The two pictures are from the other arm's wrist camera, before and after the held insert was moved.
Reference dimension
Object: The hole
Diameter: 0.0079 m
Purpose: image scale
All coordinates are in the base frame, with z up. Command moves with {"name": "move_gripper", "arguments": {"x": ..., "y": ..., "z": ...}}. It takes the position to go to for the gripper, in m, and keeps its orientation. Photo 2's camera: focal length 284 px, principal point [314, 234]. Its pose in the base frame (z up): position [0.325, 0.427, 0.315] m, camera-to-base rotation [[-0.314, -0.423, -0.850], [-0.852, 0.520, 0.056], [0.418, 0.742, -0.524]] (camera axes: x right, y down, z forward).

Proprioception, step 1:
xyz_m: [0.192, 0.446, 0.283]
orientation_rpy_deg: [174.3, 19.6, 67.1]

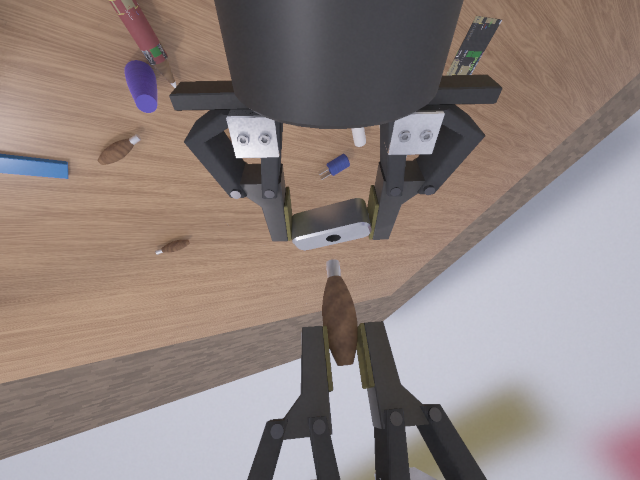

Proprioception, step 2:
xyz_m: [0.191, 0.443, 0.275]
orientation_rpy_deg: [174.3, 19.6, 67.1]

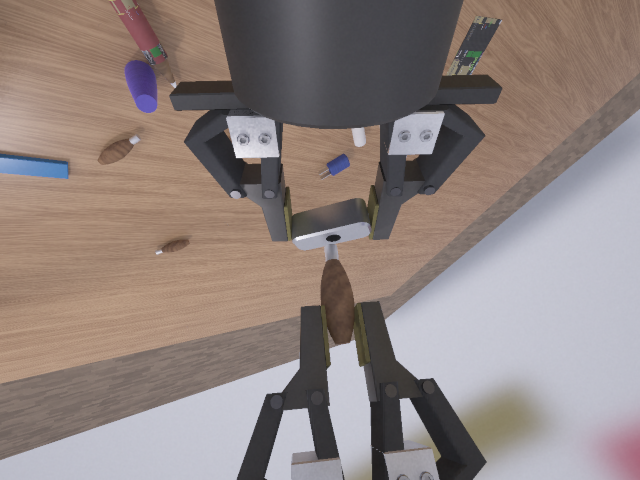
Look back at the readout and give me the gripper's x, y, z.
[0.191, 0.443, 0.275]
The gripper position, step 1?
[0.192, 0.446, 0.283]
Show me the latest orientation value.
[174.3, 19.6, 67.1]
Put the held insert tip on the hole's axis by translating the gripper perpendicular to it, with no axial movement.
{"name": "move_gripper", "arguments": {"x": 0.194, "y": 0.440, "z": 0.276}}
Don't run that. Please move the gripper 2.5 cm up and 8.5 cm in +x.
{"name": "move_gripper", "arguments": {"x": 0.276, "y": 0.443, "z": 0.300}}
